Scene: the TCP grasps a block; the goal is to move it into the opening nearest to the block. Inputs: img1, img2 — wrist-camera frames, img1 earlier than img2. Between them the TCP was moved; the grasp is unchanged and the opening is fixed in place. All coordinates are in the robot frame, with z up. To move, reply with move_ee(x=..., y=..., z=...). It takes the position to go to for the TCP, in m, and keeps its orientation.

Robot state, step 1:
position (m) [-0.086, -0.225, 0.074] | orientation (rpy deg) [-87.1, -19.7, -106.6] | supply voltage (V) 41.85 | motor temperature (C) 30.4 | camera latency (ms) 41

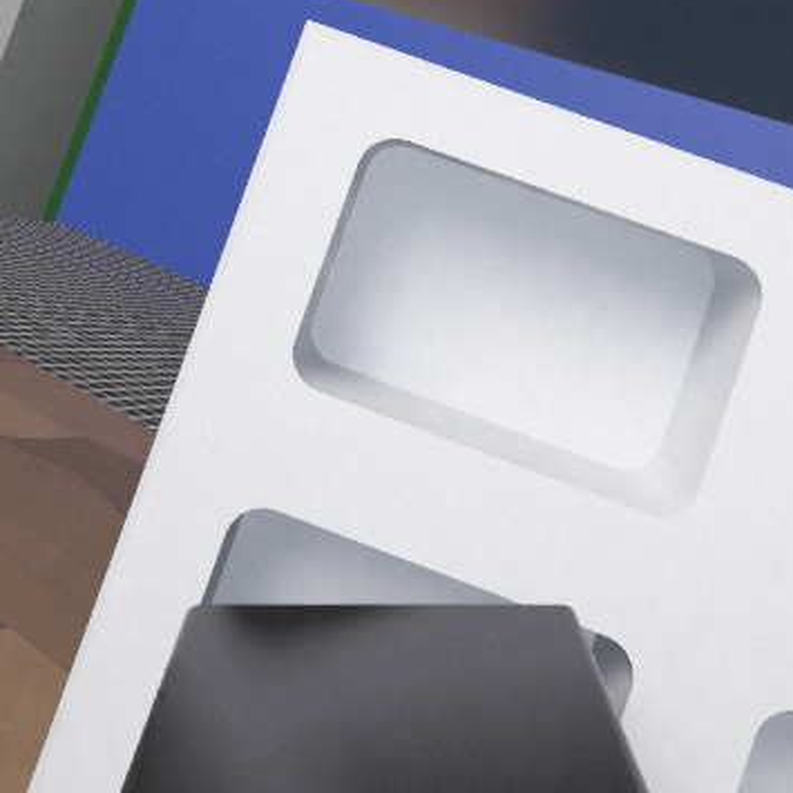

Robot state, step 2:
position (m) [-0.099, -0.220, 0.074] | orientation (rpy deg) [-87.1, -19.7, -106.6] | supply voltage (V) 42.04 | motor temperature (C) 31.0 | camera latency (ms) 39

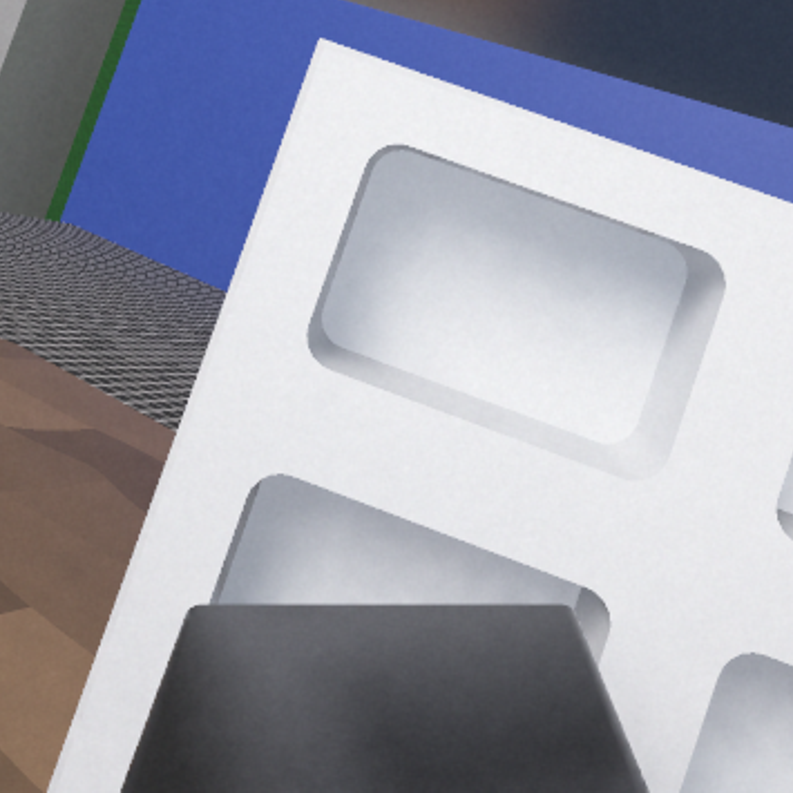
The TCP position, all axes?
[-0.099, -0.220, 0.074]
